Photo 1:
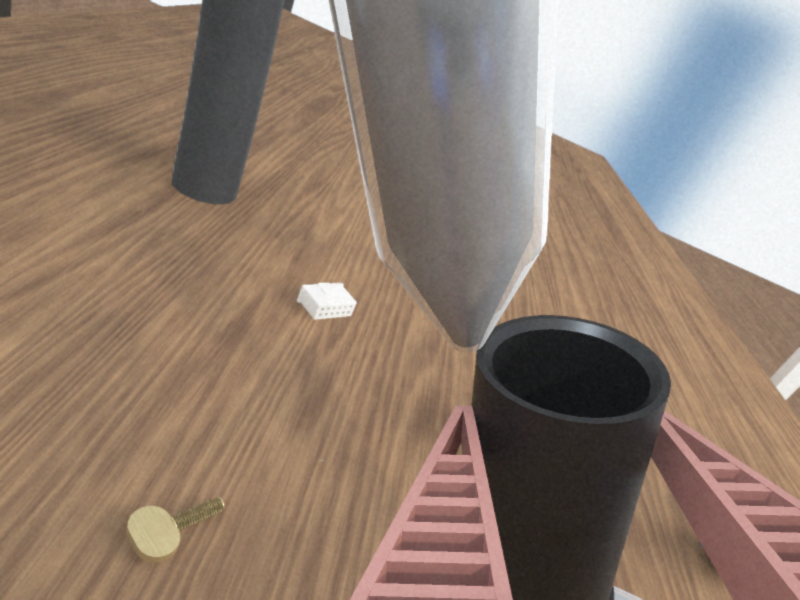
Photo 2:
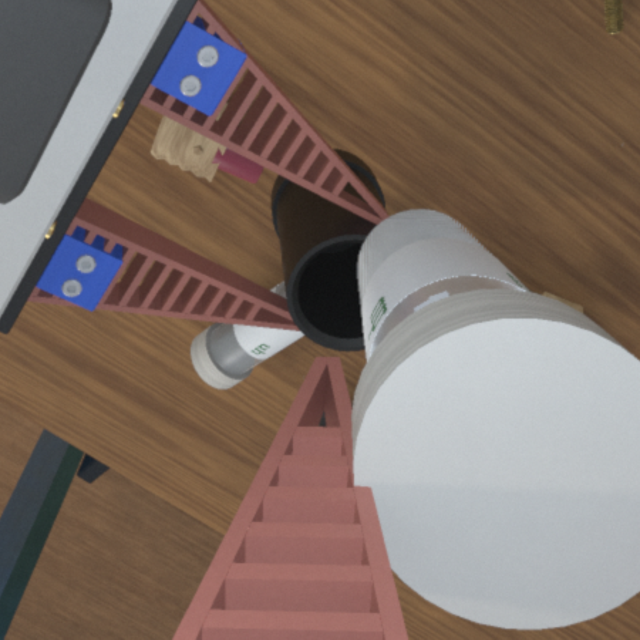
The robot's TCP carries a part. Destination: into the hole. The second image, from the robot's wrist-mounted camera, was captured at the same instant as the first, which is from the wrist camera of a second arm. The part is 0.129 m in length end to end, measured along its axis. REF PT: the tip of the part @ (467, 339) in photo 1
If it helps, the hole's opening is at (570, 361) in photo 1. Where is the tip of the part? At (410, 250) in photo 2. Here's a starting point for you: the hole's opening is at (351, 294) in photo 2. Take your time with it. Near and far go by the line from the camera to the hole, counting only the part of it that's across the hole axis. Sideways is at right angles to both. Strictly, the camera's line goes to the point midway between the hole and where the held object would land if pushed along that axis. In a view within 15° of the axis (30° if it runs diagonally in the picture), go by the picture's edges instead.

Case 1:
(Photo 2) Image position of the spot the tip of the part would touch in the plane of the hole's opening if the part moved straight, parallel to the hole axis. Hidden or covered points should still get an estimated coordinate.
(409, 248)
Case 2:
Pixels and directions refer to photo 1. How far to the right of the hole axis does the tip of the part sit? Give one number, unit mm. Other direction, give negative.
-19.1
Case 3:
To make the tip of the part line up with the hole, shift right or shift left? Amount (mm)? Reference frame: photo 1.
Right, 19.1 mm
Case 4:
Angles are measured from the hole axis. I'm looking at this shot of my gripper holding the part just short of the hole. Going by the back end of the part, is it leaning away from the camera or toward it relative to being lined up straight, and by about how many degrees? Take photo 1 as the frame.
Toward the camera, 14°
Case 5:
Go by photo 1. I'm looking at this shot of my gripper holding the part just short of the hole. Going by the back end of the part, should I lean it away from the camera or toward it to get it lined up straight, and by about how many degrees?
Away from the camera, 14°
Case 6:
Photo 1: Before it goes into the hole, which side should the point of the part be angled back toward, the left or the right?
It should be angled back toward the left.
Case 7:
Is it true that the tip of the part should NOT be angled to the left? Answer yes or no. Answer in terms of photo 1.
no
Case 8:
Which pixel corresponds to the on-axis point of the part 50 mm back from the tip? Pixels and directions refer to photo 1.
(447, 75)
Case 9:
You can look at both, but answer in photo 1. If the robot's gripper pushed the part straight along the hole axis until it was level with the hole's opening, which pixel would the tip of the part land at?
(466, 343)
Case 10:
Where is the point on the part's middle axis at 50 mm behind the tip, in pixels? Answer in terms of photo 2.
(431, 295)
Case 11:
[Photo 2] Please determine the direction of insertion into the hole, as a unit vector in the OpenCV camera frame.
[0.03, -0.36, 0.93]
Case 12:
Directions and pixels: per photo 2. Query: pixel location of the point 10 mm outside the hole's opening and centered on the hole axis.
(357, 313)
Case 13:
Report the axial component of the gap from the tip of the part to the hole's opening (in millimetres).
1.1 mm
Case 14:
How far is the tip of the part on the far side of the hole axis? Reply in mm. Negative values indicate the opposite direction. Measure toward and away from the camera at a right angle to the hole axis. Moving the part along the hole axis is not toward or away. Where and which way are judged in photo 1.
+0.8
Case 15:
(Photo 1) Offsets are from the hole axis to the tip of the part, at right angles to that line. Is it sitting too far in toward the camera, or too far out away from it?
Too far out away from it
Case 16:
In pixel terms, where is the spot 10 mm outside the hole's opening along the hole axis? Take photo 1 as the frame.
(579, 314)
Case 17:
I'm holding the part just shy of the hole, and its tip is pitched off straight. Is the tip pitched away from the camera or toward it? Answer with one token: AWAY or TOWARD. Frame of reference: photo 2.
AWAY
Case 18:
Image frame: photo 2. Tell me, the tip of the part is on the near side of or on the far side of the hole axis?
Near side
